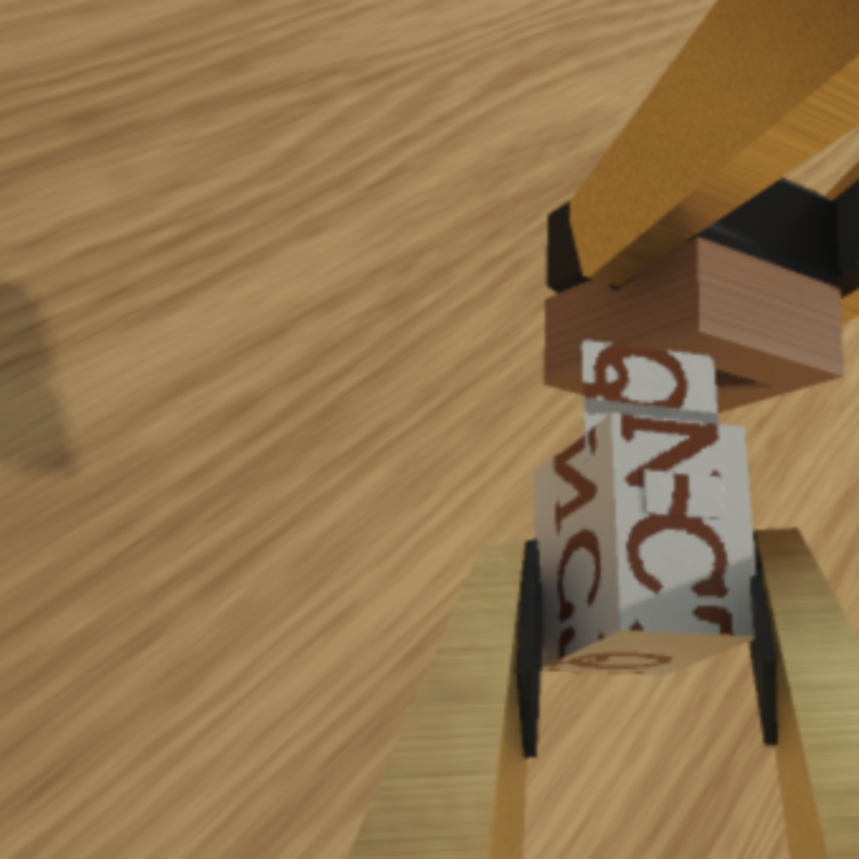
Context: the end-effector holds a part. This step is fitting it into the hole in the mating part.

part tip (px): (630, 362)
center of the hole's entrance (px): (692, 380)
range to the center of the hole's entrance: 19.2 cm
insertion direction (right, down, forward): [0.00, -0.93, 0.36]
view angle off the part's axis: 69°
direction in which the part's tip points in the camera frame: [-0.05, -0.91, 0.40]
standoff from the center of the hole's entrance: 3.0 mm
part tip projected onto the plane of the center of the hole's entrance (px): (630, 336)

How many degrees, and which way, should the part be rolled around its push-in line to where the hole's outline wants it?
17° clockwise.

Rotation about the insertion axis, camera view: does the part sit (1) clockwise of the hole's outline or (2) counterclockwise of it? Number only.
2

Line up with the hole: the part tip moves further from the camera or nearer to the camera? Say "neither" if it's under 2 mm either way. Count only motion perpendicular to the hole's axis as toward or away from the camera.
further

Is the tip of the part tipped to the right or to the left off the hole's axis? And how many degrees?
left, 3°
